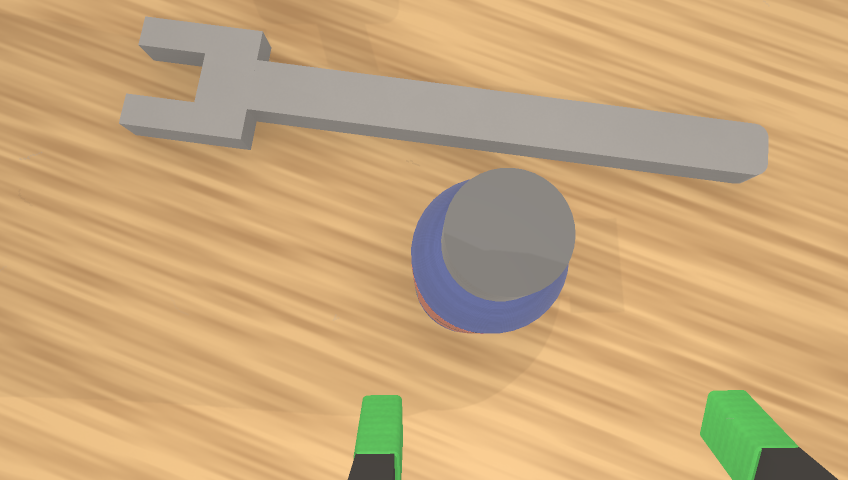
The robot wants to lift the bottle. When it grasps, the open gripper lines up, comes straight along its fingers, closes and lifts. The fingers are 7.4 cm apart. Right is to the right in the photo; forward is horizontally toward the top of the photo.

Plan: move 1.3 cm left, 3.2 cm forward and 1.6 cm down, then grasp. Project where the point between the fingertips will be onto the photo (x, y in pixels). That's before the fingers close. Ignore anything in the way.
[488, 288]

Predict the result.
It's held firmly, and lifts cleanly.

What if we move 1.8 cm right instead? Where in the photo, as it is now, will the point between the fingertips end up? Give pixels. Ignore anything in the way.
[625, 415]

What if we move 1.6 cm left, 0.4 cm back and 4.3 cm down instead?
[472, 408]

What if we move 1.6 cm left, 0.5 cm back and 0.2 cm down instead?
[489, 434]

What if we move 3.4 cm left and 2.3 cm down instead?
[416, 404]

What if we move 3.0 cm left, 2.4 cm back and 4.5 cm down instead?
[428, 471]

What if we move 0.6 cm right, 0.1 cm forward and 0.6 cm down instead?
[570, 408]
